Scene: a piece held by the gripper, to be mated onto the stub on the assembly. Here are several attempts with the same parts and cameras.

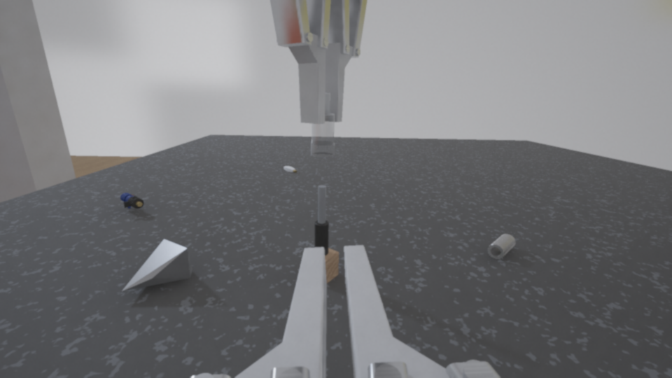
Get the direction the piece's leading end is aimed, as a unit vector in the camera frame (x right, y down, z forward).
[-0.03, 0.94, 0.35]

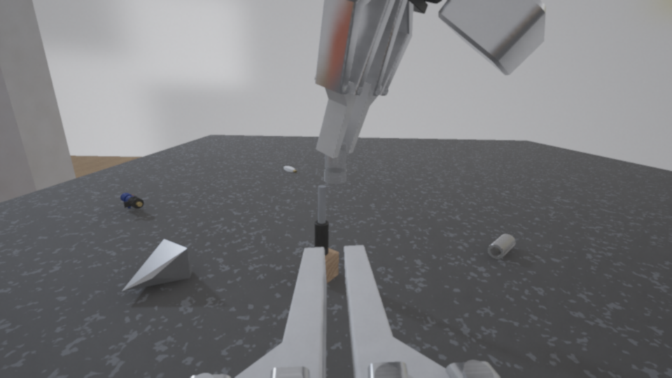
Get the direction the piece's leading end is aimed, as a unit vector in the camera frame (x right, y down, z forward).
[-0.02, 0.96, 0.29]

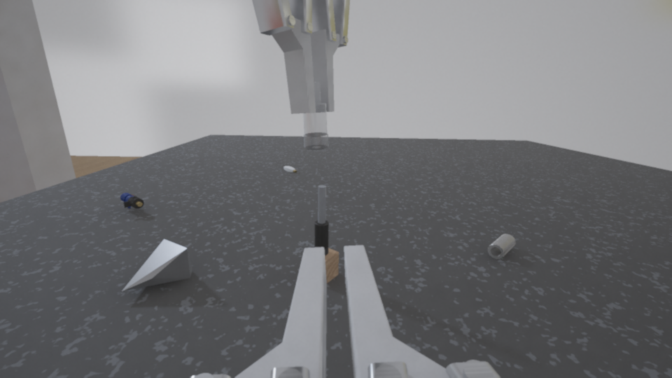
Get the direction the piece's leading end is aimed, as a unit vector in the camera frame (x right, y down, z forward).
[0.03, 0.94, 0.34]
